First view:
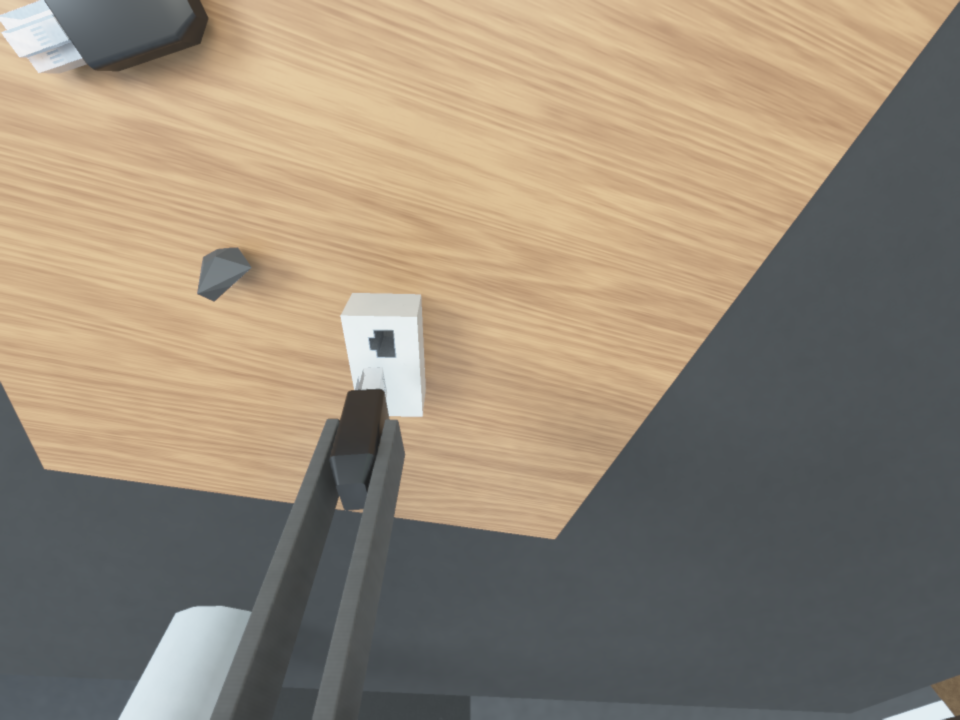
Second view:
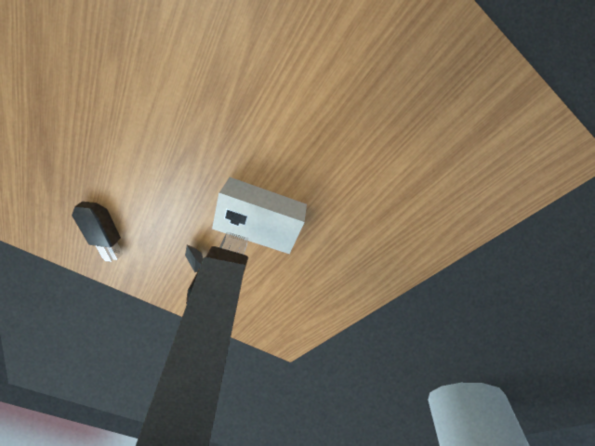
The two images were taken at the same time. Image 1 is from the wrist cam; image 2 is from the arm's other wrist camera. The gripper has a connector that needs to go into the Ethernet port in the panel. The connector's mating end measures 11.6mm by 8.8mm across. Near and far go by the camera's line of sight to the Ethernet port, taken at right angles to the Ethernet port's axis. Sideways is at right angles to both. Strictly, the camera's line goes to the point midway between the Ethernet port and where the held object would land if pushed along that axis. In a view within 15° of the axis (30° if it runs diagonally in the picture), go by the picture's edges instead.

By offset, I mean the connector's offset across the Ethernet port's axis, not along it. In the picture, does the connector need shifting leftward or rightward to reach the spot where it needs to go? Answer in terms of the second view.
It needs shifting leftward.
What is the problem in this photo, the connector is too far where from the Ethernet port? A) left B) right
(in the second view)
B
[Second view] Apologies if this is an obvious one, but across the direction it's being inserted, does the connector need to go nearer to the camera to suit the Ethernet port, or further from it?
nearer
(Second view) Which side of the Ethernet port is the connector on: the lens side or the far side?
the far side
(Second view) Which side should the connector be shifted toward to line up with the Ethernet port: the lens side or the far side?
the lens side
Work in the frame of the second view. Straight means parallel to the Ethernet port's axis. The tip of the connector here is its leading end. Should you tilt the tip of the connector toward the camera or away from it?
toward
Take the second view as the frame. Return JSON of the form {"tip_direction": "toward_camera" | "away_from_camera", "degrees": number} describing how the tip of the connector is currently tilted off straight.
{"tip_direction": "away_from_camera", "degrees": 4}
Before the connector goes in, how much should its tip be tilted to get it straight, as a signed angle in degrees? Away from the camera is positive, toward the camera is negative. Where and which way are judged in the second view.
-4°
